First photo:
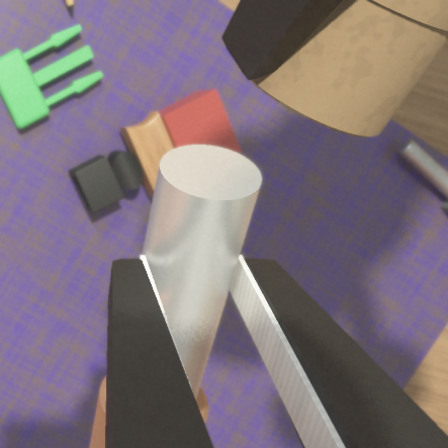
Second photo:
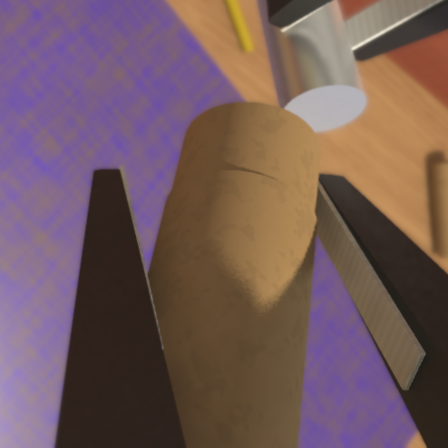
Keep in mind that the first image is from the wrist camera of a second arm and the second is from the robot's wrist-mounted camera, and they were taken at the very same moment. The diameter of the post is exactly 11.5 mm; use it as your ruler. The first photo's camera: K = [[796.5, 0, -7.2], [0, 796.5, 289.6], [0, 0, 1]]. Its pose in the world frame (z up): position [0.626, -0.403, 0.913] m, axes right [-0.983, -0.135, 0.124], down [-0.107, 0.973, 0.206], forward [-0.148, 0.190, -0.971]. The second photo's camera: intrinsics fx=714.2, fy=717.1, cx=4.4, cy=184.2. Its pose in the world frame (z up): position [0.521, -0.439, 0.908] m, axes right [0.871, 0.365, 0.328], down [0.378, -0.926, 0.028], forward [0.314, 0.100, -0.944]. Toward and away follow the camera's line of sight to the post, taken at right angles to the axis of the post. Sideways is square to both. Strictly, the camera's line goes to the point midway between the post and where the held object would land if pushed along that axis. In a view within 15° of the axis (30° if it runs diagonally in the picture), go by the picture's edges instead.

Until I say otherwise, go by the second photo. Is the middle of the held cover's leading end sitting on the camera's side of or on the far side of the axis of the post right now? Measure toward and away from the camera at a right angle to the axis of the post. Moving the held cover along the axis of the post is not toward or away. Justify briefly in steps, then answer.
The second photo: leading end at x=250, y=147, post at x=323, y=110
The first photo: leading end at x=306, y=94, post at x=210, y=171
Let g be the gap along the axis, d the offset away from the second photo's camera, and s the offset to the right in the second photo
s ≈ -10.4 mm
In the second photo it looks 2.6 mm out along the axis: 0.84 g + 0.55 d + 0.03 s = 2.6
In the first photo it looks 8.3 mm across the axis (right is positive): -0.96 d - 0.28 s = 8.3
Solving: g = 7.1 mm, d = -5.6 mm
Final answer: Camera's side
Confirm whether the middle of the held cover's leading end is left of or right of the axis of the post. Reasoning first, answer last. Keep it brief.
Leading end at x=250, y=147, post at x=323, y=110
Gap along the axis ≈ 7.1 mm
Pushed straight on, it lands at x=242, y=106
Its miss has a component of 78.2 px left
Scale that way ≈ 7.49 px/mm
Offset = 78.2 / 7.49 = 10.4 mm
Final answer: Left
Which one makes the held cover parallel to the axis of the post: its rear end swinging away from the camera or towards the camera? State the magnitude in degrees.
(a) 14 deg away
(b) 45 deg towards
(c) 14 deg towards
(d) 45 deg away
a
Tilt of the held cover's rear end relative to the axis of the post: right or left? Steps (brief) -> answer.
Leading end at x=250, y=147
30 mm back along its center line: x=217, y=338
If it were straight, that would be at x=289, y=362
The difference has a component of 61.0 px left
At about 8.98 px/mm, that's 61.0 / 8.98 = 6.8 mm
Its rear end leans asin(6.8 / 30) = 13° that way, so its leading end points right
Final answer: Left
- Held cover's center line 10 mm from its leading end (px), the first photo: x=360, y=10
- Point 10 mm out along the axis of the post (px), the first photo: x=230, y=90
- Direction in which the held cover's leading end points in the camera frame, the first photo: [-0.34, 0.74, 0.58]
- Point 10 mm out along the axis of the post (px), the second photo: x=338, y=169
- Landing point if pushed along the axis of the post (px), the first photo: x=289, y=148
